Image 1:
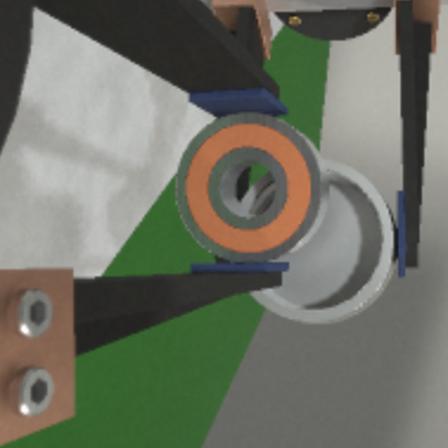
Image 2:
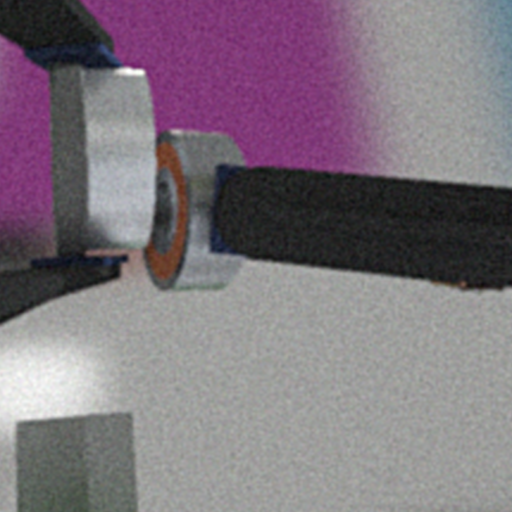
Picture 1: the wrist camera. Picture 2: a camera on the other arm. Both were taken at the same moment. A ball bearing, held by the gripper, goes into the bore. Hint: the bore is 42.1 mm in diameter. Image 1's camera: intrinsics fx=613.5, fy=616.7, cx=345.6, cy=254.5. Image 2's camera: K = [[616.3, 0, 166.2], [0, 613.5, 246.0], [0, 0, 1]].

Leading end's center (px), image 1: [260, 190]
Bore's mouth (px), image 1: [311, 239]
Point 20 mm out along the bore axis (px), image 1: [301, 232]
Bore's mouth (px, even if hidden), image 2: [140, 161]
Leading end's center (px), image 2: [162, 211]
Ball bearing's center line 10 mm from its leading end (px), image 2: [198, 212]
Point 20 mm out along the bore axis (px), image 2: [209, 161]
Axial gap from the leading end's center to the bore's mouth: 3.1 mm
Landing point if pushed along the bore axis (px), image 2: [150, 211]
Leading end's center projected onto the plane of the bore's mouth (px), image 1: [263, 191]
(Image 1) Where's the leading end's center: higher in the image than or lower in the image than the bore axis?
Higher
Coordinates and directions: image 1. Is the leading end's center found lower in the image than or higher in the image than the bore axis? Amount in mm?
Higher, 14.5 mm
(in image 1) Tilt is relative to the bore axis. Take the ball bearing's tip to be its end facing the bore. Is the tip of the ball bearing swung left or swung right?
It's swung right.
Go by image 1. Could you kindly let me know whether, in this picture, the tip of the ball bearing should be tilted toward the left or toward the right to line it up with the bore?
The tip should be tilted toward the left.
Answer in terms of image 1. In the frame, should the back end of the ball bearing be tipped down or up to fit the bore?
up
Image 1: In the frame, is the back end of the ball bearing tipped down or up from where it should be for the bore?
down
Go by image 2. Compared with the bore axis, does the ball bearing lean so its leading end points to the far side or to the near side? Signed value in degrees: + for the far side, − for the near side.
-8
